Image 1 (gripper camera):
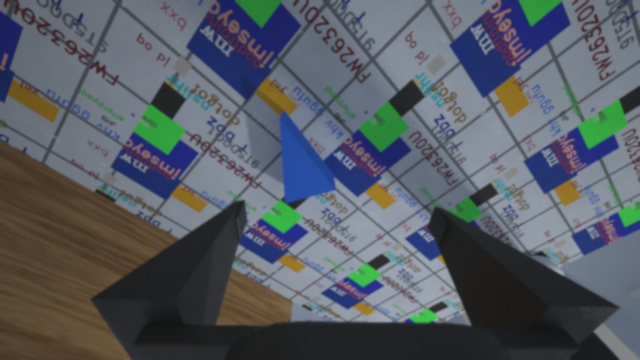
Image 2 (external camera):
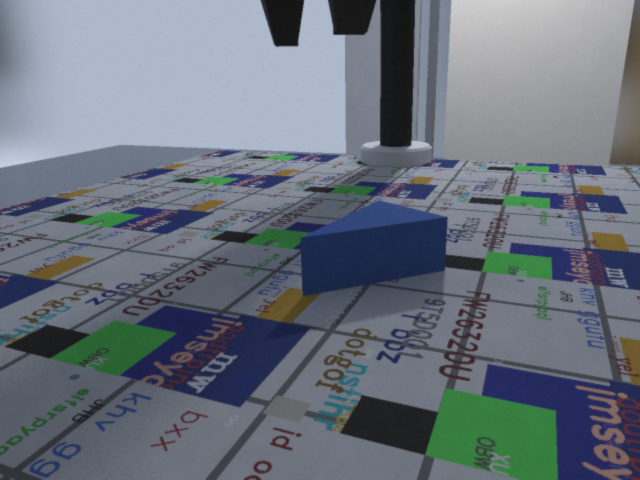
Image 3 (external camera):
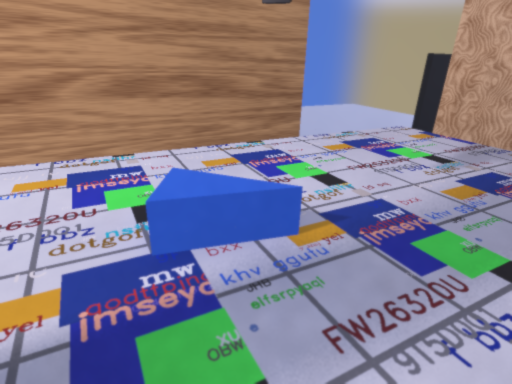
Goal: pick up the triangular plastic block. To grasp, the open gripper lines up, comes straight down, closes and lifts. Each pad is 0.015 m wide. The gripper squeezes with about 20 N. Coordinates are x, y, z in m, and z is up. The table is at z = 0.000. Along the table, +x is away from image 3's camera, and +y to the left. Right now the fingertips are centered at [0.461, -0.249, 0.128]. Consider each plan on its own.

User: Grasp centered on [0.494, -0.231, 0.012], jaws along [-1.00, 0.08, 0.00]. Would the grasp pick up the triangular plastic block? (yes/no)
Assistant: yes

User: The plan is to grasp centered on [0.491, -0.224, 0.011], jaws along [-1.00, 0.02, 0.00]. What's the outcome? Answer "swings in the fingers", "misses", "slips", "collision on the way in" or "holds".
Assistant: holds

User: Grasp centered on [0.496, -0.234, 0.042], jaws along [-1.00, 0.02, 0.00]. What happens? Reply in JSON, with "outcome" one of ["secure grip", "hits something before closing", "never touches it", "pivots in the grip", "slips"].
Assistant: {"outcome": "never touches it"}
